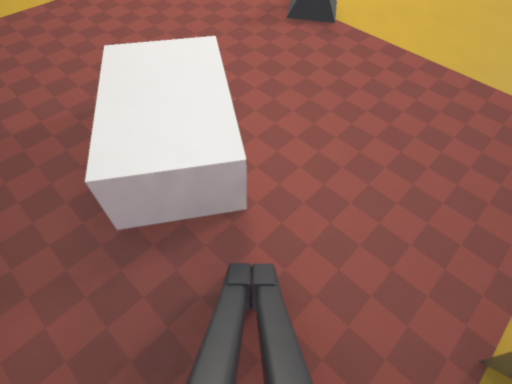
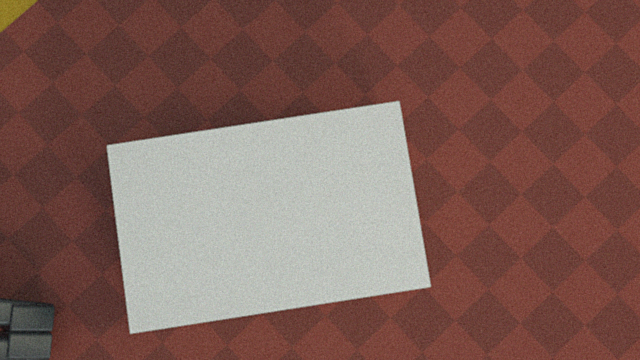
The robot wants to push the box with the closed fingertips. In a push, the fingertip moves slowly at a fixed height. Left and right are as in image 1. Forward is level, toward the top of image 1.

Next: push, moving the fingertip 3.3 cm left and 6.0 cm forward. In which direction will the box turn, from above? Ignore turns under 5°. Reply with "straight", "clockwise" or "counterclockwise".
straight
